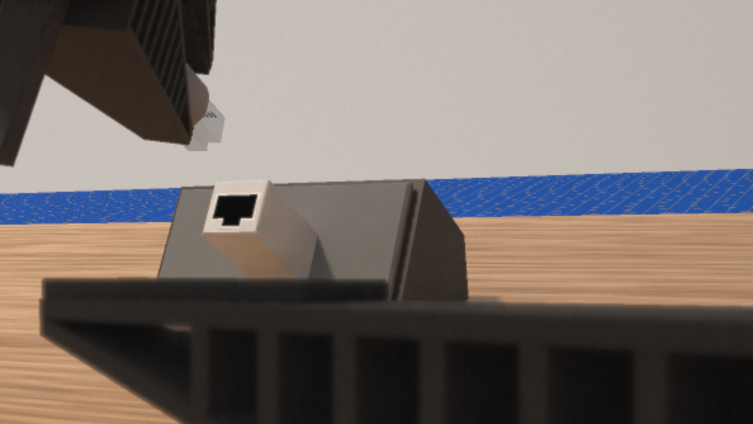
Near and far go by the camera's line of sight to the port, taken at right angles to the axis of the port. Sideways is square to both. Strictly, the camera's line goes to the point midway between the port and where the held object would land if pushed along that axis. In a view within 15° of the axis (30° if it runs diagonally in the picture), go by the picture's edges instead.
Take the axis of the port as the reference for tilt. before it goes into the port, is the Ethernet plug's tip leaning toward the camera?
no
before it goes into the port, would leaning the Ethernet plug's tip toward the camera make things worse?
no
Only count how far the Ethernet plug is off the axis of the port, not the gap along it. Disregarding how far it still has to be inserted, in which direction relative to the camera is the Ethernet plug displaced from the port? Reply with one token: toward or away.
away
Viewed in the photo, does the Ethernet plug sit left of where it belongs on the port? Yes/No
No
